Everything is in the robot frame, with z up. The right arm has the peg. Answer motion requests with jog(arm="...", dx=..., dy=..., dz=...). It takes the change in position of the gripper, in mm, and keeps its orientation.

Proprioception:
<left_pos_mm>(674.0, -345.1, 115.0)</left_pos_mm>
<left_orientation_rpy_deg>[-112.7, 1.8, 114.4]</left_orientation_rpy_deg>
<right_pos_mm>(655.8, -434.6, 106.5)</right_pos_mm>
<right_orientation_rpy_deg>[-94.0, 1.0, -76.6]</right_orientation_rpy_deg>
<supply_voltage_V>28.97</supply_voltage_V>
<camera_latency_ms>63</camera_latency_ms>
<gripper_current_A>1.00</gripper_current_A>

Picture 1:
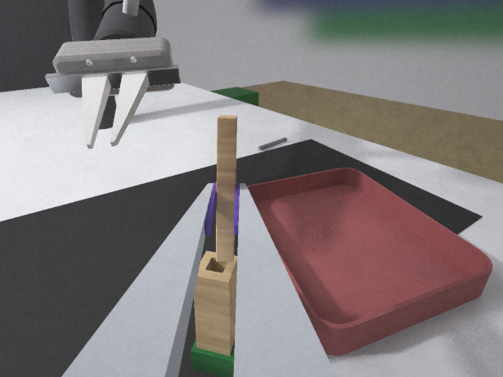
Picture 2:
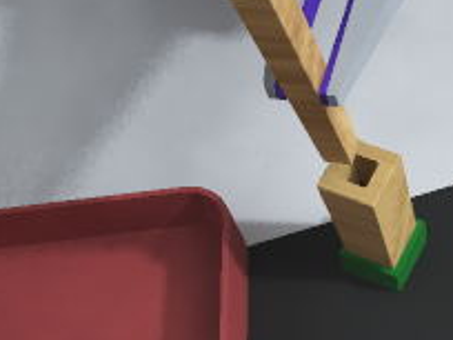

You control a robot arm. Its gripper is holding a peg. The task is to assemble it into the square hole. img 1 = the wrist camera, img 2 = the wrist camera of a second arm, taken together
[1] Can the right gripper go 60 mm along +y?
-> jog(arm="right", dx=0.0, dy=60.0, dz=0.0)
